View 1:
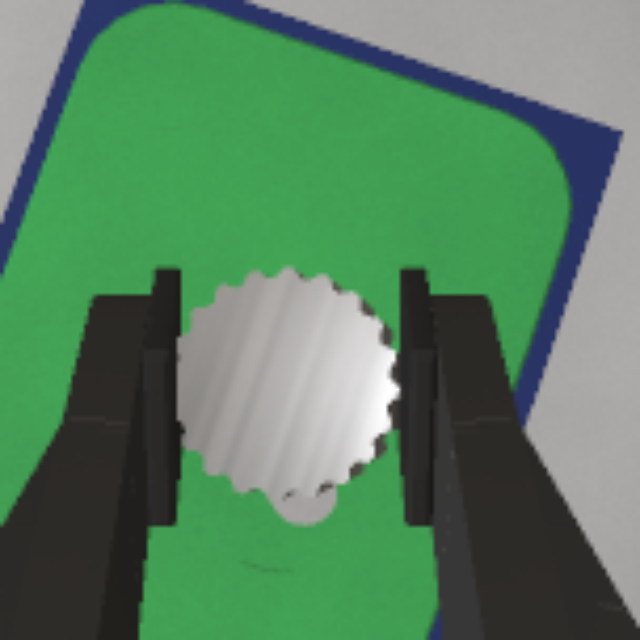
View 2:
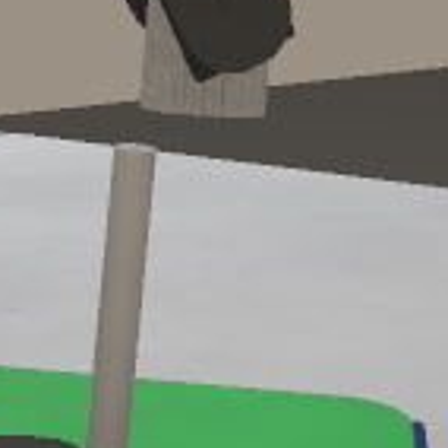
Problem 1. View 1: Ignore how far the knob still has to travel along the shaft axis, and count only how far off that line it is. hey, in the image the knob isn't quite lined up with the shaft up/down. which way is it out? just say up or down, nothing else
up

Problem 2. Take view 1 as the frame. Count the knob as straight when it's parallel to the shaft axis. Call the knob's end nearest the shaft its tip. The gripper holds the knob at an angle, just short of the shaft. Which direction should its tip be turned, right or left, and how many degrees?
Left, 5 degrees

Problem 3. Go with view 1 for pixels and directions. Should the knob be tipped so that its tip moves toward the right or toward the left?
Its tip should move toward the left.
